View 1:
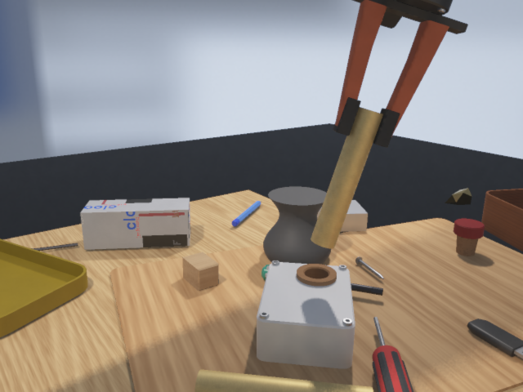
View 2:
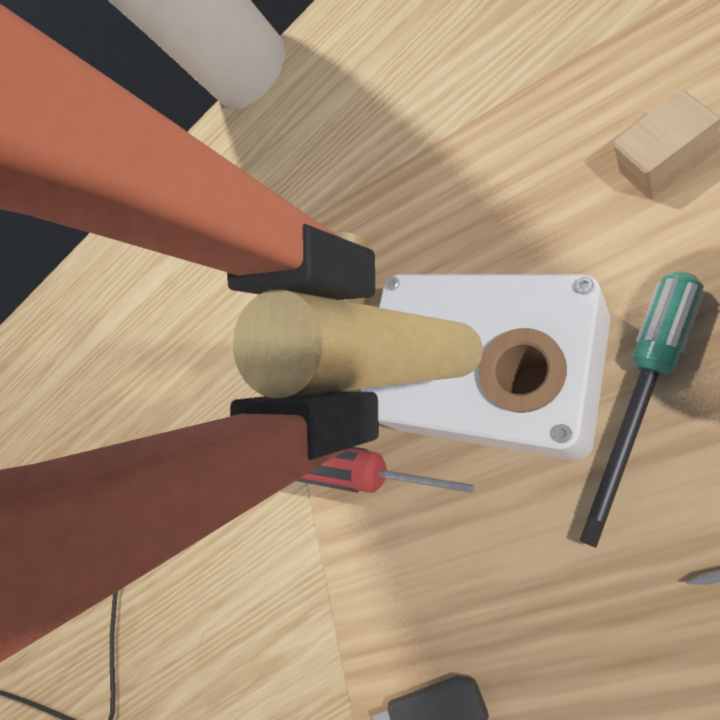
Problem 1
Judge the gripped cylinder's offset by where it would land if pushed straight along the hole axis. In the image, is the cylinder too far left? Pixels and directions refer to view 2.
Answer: Yes
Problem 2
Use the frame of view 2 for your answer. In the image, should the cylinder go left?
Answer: No
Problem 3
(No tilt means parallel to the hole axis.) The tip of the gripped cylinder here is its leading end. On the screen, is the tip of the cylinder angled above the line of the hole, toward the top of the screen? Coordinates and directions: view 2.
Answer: Yes
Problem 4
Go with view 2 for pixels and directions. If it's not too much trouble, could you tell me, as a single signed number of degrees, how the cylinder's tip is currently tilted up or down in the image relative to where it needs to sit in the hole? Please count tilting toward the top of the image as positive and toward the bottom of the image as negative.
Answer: +16.8°
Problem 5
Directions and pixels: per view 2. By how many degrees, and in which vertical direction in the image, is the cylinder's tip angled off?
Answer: 16.8° up
